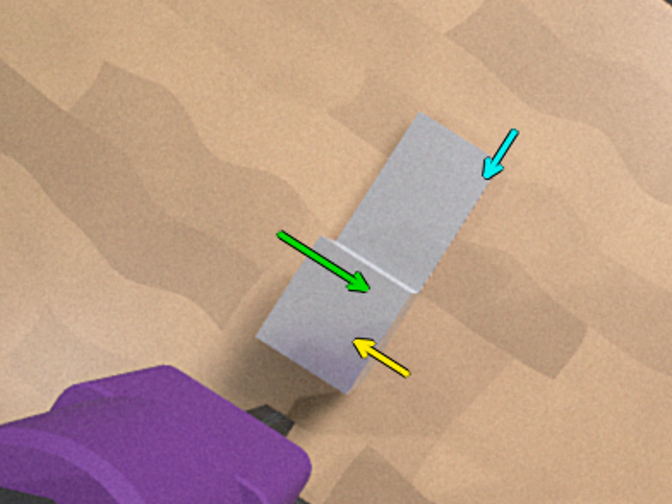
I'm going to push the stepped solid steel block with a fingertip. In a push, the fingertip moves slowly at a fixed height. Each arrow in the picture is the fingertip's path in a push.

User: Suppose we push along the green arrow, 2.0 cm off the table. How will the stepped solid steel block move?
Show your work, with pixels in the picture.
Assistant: The push goes from (280, 234) to (365, 288).
In the picture, it goes mostly right.
The center of mass is at (362, 285).
The push's line passes through the center of mass.
Pushing right, through the center of mass, slides it with almost no turn.
Answer: It slides along with almost no turn.
